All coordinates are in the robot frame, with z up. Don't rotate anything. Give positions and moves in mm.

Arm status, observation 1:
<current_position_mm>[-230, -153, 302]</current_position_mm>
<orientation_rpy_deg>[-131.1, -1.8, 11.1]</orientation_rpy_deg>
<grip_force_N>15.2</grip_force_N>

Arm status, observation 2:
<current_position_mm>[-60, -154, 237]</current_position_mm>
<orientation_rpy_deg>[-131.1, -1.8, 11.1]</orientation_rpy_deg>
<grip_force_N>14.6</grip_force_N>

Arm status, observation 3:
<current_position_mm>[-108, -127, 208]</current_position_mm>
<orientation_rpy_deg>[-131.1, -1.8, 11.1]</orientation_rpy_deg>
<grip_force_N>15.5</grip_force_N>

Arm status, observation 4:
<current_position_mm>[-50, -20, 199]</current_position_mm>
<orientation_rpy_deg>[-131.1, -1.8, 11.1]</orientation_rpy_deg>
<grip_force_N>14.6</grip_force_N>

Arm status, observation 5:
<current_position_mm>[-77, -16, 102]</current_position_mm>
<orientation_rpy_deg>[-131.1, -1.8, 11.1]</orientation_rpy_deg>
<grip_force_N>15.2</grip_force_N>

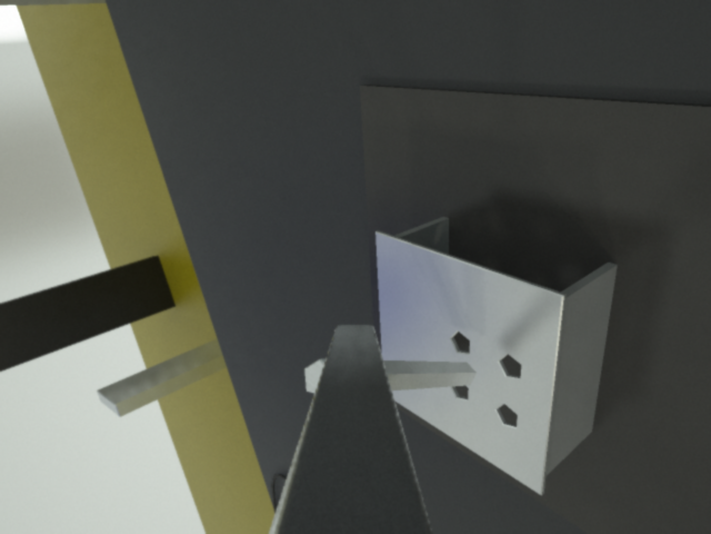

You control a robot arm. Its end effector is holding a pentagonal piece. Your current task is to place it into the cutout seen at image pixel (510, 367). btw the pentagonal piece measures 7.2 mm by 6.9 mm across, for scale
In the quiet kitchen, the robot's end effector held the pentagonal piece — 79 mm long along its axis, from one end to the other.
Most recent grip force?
15.2 N
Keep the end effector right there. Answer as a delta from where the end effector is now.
[0, 0, 0]
